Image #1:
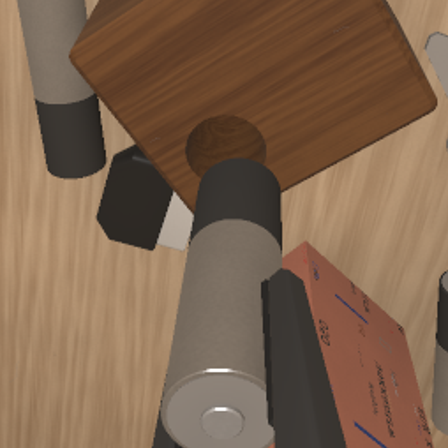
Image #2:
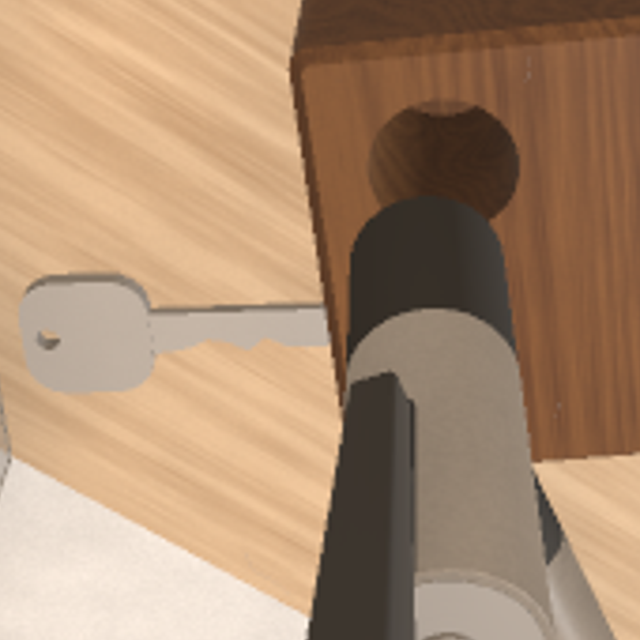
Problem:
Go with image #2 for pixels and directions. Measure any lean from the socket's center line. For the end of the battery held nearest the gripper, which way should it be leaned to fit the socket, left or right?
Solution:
left
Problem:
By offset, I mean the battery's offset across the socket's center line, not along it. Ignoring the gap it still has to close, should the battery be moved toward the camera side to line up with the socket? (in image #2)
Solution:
Yes
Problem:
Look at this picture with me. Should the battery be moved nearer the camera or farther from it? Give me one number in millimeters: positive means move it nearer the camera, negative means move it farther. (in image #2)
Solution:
+2.9 mm
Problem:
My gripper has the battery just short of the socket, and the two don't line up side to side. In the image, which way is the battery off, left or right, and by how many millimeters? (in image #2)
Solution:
Left, 2.1 mm
